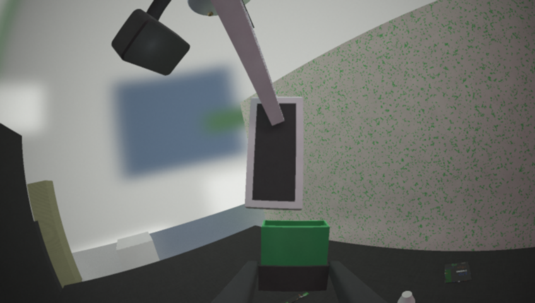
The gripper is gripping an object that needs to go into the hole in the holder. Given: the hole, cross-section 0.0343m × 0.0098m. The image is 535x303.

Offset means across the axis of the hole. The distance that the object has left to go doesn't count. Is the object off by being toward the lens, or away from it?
Away from the lens, 7 mm.
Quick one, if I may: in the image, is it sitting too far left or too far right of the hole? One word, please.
left
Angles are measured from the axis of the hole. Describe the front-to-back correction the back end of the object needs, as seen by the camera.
Leaning toward the camera
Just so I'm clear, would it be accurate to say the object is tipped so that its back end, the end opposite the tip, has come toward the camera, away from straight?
No
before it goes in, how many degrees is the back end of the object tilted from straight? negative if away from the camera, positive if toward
-10°
